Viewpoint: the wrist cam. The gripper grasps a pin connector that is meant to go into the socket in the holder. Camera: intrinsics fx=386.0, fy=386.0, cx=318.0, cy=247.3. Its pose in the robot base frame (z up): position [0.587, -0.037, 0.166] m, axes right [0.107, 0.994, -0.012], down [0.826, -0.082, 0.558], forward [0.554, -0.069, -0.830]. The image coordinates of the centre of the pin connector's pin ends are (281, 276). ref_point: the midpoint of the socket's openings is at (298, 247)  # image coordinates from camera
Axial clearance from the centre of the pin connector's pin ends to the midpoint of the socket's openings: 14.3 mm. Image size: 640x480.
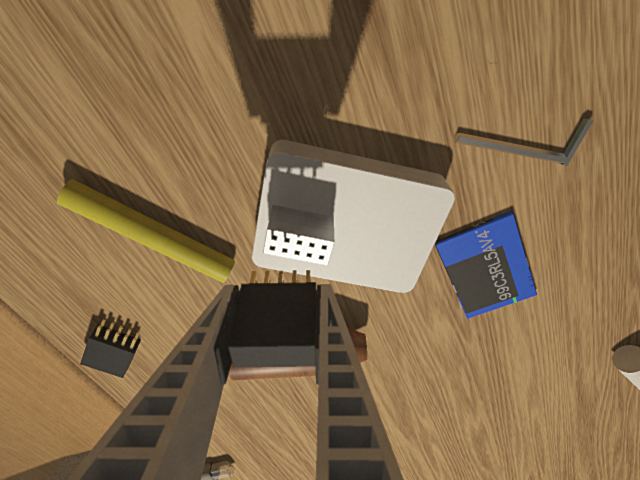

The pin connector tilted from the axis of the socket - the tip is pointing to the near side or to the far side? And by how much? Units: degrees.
near side, 6°

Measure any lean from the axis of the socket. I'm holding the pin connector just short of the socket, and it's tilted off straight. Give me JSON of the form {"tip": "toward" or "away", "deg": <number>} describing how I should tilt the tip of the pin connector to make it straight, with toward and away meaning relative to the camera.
{"tip": "away", "deg": 6}

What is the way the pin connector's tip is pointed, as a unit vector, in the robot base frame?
[-0.10, 0.00, -0.99]

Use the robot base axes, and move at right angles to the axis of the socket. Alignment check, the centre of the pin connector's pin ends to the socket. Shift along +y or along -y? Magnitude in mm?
+y, 5.9 mm

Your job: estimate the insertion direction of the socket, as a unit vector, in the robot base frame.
[0.00, 0.00, -1.00]

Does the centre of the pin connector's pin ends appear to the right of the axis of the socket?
no

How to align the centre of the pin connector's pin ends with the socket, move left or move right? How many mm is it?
right, 5.0 mm

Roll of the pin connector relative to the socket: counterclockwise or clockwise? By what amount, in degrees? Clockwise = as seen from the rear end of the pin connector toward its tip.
counterclockwise, 14°

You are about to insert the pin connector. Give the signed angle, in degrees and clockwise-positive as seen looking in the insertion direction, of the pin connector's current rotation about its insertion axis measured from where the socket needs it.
-14°

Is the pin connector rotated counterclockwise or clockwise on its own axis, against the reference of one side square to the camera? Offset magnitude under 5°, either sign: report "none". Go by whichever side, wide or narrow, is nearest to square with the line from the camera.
counterclockwise

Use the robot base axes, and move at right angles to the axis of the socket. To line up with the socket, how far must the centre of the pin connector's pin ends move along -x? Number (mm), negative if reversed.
3.0

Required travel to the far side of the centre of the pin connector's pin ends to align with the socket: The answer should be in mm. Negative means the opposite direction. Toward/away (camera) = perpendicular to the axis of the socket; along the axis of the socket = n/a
-4.4

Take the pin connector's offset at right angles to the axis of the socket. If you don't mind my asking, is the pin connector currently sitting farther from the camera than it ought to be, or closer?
farther
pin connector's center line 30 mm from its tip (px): (275, 342)
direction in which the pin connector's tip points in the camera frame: [0.00, -0.64, 0.77]
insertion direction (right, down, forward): [0.01, -0.56, 0.83]
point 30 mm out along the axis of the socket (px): (293, 297)
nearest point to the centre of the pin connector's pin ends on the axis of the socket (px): (296, 269)
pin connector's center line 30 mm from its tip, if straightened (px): (273, 336)
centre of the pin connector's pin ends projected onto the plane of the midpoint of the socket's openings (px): (284, 255)
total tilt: 6°
